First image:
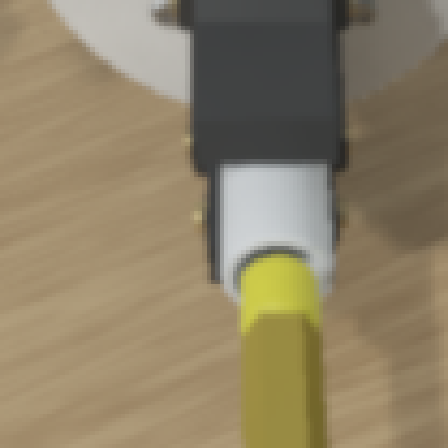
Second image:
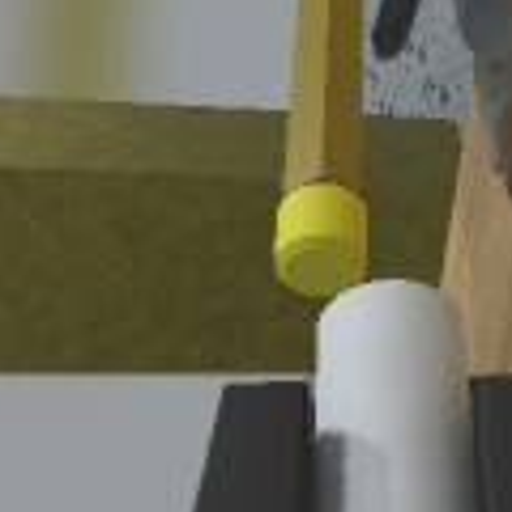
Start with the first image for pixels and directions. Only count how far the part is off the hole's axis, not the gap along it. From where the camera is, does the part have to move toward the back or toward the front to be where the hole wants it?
back
